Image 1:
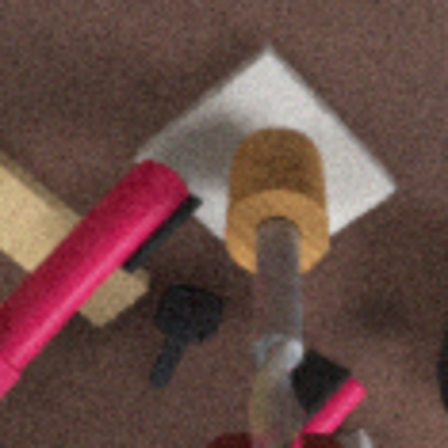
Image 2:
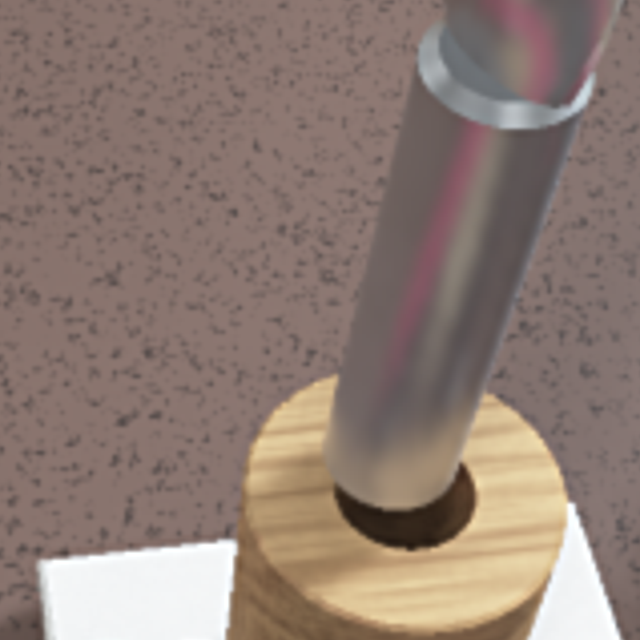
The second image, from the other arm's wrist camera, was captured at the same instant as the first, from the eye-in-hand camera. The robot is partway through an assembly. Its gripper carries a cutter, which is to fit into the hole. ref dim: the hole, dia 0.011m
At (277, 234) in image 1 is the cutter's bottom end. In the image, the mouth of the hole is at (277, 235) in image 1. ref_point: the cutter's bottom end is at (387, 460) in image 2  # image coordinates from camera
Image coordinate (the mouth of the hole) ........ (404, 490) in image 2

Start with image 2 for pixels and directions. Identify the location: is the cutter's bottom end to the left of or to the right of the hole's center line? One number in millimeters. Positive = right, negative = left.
-1.8
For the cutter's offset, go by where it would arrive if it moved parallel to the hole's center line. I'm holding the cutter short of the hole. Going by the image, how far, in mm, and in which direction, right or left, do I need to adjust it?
1.8 mm, right
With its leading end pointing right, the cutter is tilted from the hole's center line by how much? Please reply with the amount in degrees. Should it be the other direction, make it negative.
-3
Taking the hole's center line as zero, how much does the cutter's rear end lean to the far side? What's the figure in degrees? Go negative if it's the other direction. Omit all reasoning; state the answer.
-1
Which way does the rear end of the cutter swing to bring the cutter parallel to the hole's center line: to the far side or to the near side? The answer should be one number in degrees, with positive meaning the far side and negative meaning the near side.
1
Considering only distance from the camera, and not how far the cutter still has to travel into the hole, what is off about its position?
It is too far from the camera
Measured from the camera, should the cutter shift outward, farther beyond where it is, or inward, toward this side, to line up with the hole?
Inward
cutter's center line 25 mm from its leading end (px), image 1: (277, 301)
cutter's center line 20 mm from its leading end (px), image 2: (436, 295)
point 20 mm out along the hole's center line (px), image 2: (443, 325)
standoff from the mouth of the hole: 2.6 mm
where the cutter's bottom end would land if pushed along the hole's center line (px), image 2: (383, 479)
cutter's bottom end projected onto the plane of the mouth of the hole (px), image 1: (277, 229)
